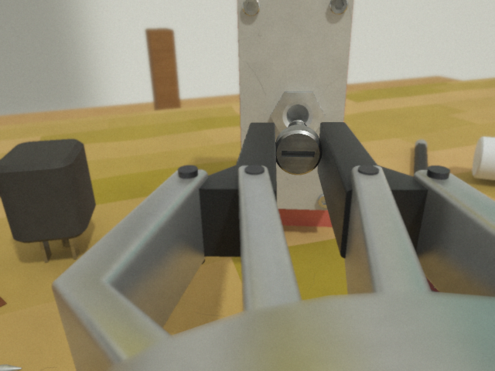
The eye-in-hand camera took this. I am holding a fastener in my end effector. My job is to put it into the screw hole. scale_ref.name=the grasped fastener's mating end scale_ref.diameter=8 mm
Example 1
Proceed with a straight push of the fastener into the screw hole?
Yes. It's lined up and straight, so guide it straight in.
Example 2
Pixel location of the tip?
[297, 129]
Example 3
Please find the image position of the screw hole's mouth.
[297, 116]
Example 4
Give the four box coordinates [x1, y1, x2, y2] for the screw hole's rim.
[286, 105, 309, 127]
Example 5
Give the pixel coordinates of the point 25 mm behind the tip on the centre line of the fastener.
[297, 152]
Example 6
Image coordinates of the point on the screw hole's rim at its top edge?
[298, 105]
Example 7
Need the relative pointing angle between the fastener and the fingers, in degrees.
3 degrees
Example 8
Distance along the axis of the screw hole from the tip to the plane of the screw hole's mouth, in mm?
Hard to tell when looking along the axis: roughly 11 to 29 mm. A look from the side would help.
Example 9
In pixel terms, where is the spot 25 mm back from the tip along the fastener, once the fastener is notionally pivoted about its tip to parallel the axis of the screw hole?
[298, 152]
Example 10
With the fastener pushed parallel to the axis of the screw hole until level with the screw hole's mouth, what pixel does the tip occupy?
[297, 116]
